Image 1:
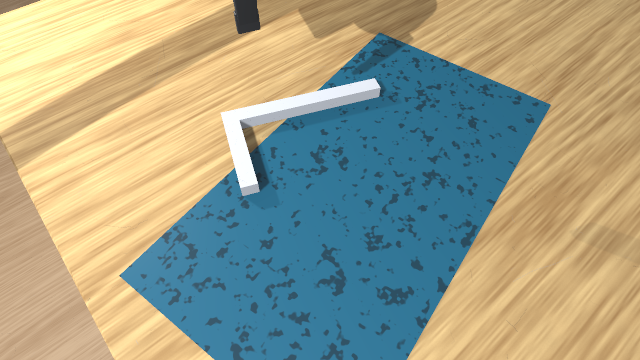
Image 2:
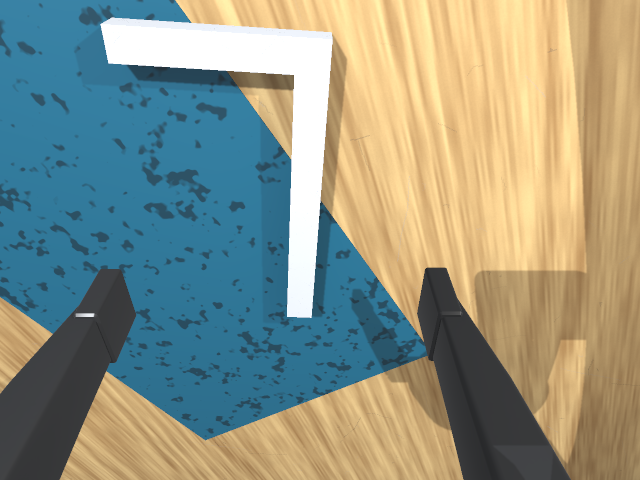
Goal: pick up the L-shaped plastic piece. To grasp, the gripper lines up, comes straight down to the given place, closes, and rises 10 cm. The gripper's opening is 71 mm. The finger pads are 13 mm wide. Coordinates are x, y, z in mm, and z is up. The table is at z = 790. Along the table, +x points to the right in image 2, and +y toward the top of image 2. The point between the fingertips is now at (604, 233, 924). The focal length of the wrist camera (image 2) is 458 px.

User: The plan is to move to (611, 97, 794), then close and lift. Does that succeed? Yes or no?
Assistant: Yes

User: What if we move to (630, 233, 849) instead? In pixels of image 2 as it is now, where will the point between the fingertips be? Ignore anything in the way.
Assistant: (357, 155)

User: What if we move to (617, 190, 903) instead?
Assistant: (324, 342)
